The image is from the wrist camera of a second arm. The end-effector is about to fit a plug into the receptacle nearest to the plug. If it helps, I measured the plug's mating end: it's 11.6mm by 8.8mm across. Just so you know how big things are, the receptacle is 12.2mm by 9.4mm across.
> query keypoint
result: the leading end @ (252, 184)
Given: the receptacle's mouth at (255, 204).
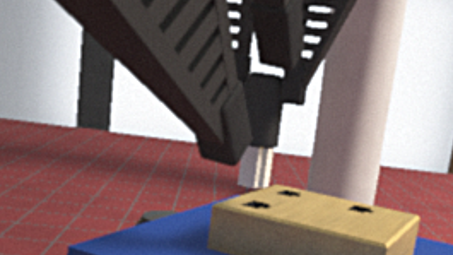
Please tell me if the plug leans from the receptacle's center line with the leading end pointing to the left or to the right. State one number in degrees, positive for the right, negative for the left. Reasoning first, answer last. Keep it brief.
Leading end at (252, 184)
30 mm back along its center line: (262, 103)
If it were straight, that would be at (262, 103)
The difference has a component of 0.1 px to the right
At about 2.77 px/mm, that's 0.1 / 2.77 = 0.0 mm
Its tail end leans asin(0.0 / 30) = 0° that way
=> 0

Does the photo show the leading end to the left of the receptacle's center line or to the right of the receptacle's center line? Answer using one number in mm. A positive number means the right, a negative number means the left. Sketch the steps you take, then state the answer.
Leading end at (252, 184), receptacle at (255, 204)
Gap along the axis ≈ 8.6 mm
Pushed straight in, it lands at (249, 207)
Its miss has a component of 6.2 px to the left
Scale that way ≈ 2.64 px/mm
Offset = 6.2 / 2.64 = 2.3 mm
=> -2.3

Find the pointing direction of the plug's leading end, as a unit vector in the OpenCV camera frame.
[-0.14, 0.96, 0.23]

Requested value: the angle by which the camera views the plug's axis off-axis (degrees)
79
